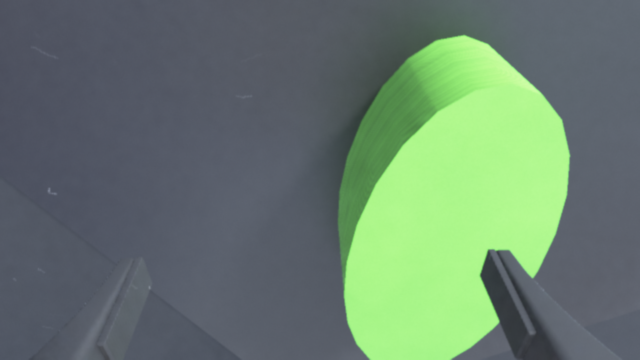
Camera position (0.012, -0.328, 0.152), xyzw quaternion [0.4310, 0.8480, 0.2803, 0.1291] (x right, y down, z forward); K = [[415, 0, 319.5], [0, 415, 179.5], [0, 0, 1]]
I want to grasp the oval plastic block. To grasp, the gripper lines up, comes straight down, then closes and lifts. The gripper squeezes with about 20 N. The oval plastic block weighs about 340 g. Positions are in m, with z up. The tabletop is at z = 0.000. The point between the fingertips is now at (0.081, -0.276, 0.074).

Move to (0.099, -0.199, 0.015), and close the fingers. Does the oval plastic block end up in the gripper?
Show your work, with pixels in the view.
Open fingertips: (325, 260) and (517, 256)
Their height above the table: 0.015 m
Way in: clear.
The fingers overlap it by 0.029 m from their tips.
Width at the pads: 0.070 m
Once gripped, the pads press on it about 10° from head-on.
Weight: about 340 g
Center of mass: (430, 227), 0.026 m horizontally from the middle of where it's gripped
The pads can hold that.
Answer: Yes.
